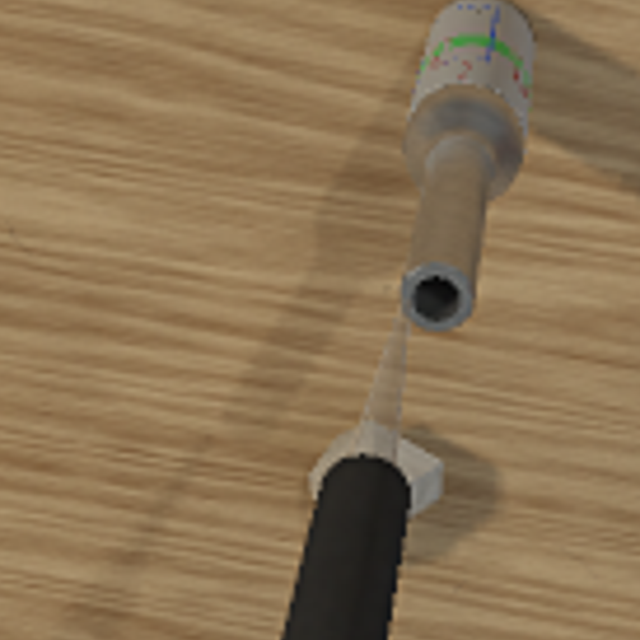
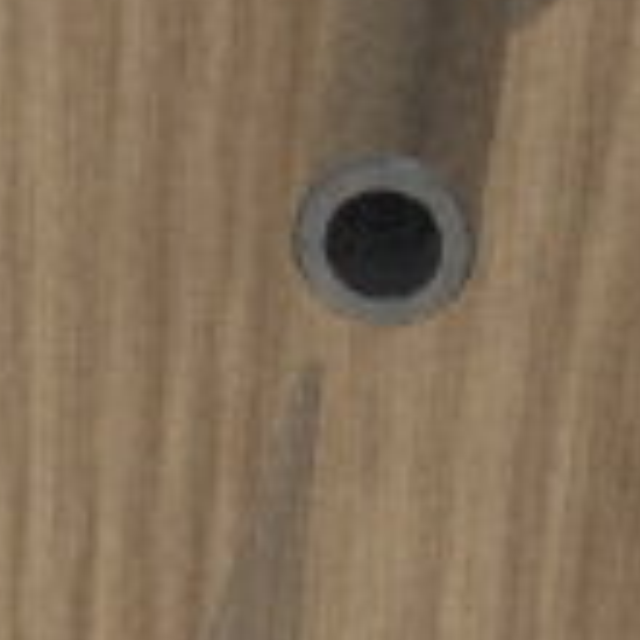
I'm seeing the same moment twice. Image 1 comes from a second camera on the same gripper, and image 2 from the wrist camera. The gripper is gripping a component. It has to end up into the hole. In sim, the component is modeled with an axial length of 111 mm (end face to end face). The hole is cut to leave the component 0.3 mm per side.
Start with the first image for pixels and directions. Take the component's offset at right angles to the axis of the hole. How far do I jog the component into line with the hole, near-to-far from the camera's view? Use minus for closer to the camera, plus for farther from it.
+2.5 mm

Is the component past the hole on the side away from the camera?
No

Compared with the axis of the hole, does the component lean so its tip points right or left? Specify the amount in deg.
0 degrees

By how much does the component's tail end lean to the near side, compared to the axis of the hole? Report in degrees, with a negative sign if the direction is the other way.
0

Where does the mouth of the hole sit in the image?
[436, 299]

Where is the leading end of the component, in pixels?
[406, 301]

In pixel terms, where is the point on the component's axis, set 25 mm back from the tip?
[383, 408]

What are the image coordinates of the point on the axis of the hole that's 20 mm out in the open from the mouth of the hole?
[422, 378]

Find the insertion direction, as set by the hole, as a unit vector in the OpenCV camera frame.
[0.06, -0.51, 0.86]

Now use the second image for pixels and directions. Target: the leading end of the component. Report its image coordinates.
[311, 369]

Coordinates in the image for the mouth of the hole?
[383, 245]

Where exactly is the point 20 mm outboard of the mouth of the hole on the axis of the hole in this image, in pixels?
[348, 428]

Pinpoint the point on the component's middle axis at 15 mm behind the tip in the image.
[280, 515]

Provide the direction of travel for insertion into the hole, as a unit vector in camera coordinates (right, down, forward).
[0.06, -0.52, 0.85]

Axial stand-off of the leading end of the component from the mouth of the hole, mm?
7.5 mm

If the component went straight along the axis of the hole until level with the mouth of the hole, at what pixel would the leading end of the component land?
[325, 303]

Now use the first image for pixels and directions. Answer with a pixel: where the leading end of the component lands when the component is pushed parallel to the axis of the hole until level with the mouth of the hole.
[411, 274]

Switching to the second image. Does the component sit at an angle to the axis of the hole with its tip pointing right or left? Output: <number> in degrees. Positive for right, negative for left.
0
